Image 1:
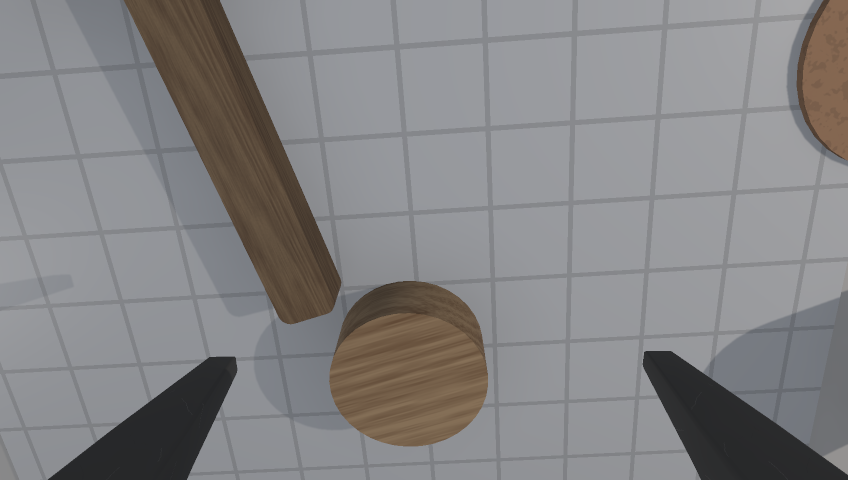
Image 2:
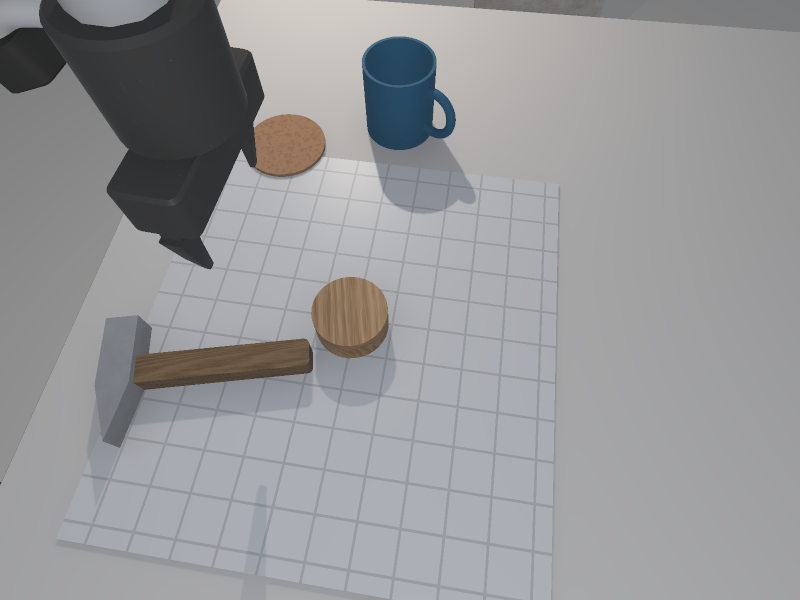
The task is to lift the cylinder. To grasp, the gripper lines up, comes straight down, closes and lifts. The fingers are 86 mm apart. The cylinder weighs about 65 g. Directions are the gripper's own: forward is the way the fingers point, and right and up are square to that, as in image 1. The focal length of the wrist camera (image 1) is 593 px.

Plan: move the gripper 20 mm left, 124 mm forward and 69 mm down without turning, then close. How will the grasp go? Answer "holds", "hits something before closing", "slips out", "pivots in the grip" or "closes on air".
holds

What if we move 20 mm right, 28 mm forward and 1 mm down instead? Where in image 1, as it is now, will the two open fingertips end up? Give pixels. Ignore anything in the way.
(349, 302) and (686, 297)

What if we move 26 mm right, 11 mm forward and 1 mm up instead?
(365, 331) and (746, 326)

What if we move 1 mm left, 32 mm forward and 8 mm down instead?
(273, 322) and (597, 317)

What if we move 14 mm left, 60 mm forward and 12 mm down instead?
(256, 288) and (531, 284)

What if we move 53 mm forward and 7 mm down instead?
(293, 282) and (582, 278)

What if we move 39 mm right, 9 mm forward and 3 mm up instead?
(420, 328) and (809, 322)

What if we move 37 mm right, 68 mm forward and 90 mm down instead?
(425, 463) and (657, 461)
